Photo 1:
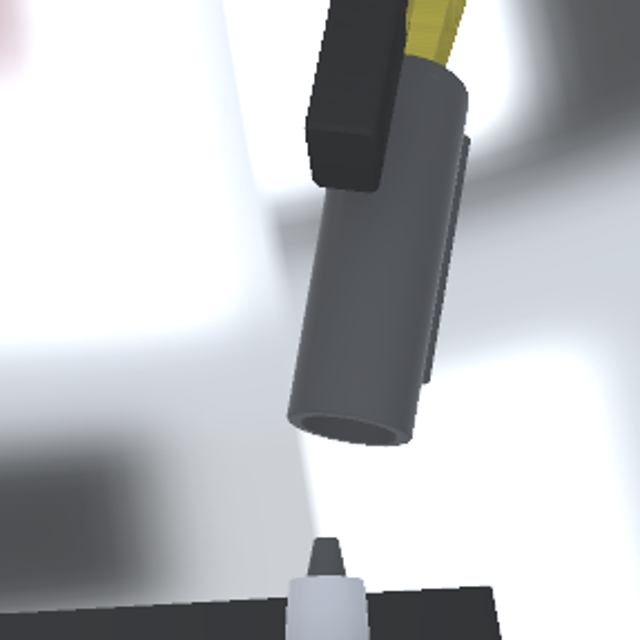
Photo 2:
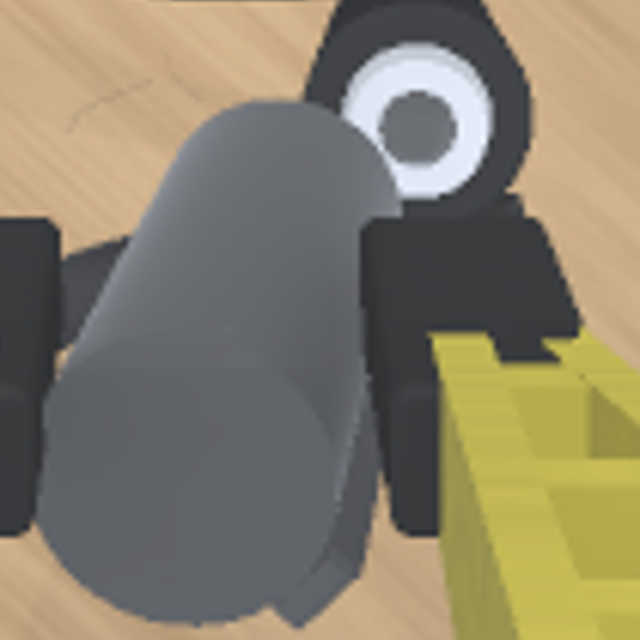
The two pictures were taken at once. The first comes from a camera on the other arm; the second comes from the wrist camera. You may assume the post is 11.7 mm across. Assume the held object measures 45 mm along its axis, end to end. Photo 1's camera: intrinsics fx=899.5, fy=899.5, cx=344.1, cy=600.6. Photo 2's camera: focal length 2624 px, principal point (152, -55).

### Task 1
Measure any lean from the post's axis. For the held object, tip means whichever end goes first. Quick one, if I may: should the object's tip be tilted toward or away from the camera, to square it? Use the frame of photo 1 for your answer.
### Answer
Toward
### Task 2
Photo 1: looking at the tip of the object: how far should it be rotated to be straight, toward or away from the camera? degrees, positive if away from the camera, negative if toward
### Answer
-5°
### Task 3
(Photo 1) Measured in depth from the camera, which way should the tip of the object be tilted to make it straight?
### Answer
Toward the camera
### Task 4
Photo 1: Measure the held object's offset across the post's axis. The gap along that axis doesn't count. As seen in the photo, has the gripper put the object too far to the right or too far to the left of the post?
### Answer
It has put it too far to the right.
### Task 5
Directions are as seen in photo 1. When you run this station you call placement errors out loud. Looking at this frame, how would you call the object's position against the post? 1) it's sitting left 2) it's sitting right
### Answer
2
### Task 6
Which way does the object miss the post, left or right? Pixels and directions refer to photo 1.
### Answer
right
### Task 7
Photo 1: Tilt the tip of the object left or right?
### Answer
Right
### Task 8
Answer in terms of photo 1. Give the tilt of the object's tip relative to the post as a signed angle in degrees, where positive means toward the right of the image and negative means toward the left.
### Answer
-10°
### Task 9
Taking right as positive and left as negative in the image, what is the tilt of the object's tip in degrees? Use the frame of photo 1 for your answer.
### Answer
-10°
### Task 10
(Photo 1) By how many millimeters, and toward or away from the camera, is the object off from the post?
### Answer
9.7 mm toward the camera.
